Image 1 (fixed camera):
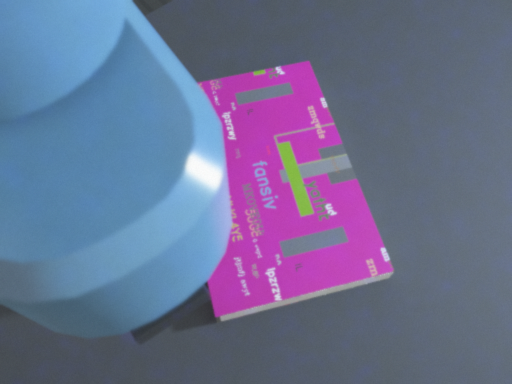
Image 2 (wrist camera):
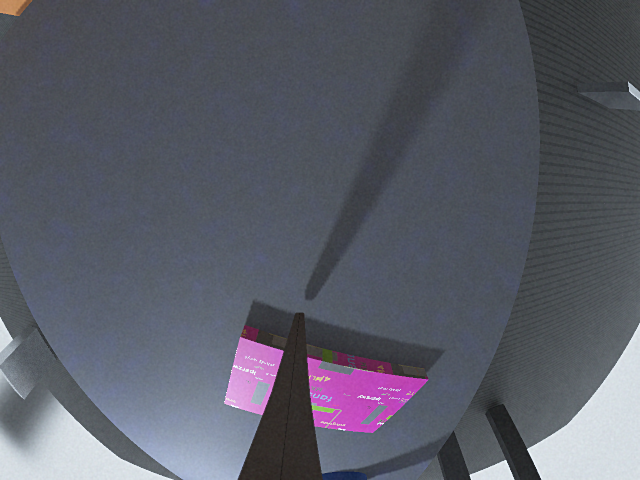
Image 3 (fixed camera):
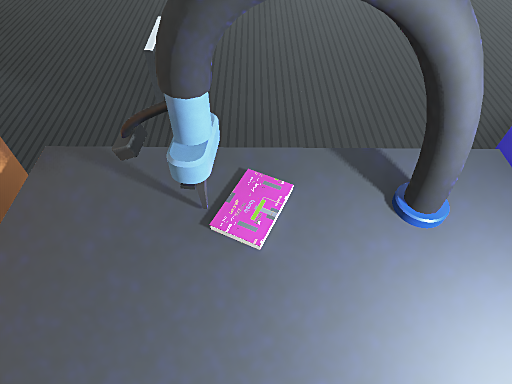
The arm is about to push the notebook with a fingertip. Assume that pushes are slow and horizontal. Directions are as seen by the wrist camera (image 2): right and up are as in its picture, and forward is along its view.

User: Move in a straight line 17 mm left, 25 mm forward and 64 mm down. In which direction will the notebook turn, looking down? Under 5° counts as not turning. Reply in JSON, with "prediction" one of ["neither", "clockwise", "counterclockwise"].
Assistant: {"prediction": "counterclockwise"}

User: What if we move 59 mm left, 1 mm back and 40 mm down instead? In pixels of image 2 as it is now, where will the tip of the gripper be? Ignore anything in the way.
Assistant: (214, 367)

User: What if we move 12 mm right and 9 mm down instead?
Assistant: (320, 331)

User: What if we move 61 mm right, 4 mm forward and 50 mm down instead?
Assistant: (392, 380)
